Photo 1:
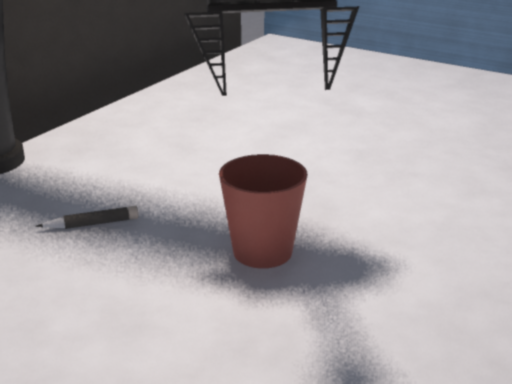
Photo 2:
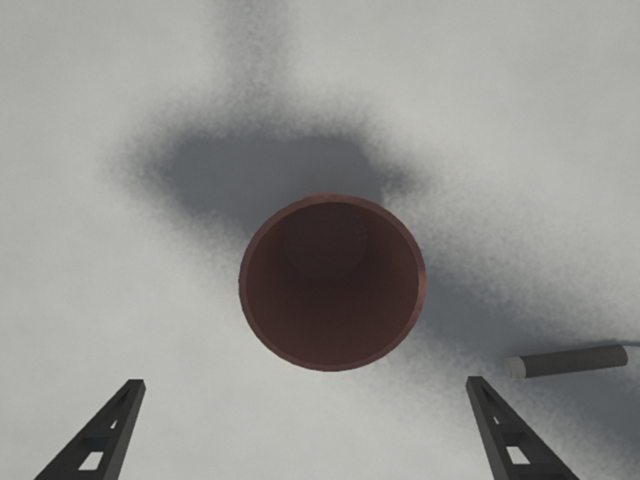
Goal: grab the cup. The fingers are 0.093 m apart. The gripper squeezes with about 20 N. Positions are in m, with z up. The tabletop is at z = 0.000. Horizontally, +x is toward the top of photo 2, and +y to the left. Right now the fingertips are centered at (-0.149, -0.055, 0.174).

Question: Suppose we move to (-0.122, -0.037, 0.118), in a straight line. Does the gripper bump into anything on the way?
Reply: No

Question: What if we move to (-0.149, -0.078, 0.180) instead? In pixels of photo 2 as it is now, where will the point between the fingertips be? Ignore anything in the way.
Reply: (388, 391)

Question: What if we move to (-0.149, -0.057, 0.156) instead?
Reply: (313, 350)

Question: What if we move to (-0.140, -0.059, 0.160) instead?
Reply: (321, 330)

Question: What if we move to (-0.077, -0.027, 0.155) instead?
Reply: (209, 125)

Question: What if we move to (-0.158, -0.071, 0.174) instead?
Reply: (361, 409)

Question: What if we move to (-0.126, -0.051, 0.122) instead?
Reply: (297, 256)

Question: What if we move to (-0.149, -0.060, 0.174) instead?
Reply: (324, 384)
